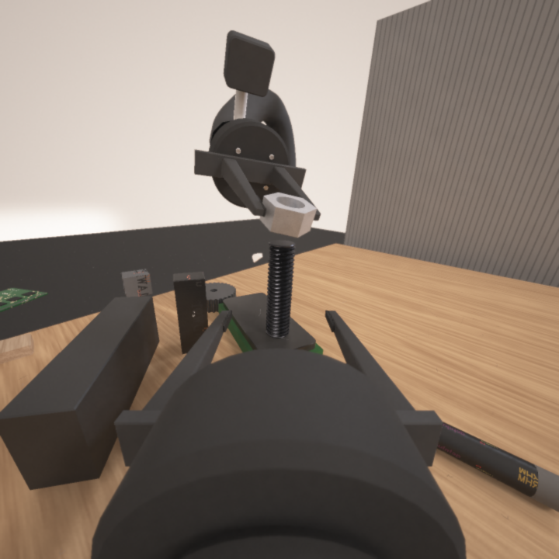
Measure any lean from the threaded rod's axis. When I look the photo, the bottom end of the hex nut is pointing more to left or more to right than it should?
left
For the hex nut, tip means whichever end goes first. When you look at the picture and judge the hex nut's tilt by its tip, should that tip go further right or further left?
The tip should go further right.
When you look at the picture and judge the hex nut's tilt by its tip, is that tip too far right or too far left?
The tip is too far left.
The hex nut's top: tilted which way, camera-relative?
Toward the camera.
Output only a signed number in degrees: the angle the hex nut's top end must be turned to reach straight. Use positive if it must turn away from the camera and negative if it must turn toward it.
14
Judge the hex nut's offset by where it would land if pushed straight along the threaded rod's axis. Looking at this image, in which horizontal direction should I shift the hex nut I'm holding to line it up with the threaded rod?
To the left.
